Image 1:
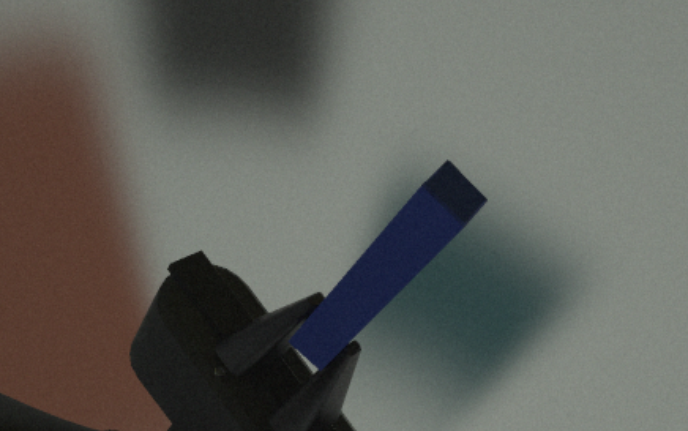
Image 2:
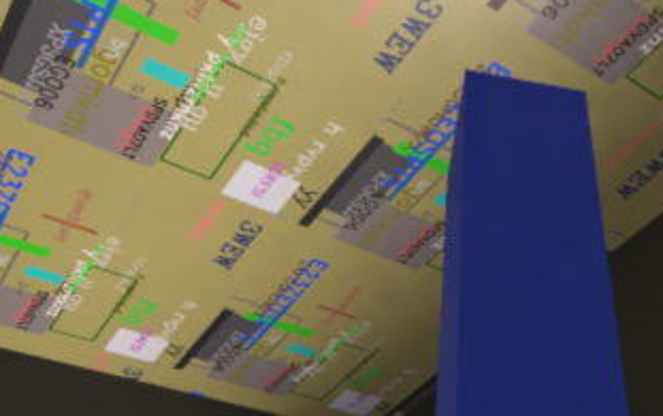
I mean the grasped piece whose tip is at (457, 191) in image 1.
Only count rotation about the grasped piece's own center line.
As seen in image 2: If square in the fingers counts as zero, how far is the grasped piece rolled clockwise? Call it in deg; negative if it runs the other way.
13
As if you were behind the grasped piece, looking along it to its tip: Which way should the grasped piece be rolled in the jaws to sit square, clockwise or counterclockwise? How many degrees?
counterclockwise, 13°
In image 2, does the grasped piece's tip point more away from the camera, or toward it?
away
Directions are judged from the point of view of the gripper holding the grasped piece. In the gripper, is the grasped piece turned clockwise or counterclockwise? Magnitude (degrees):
clockwise, 13°
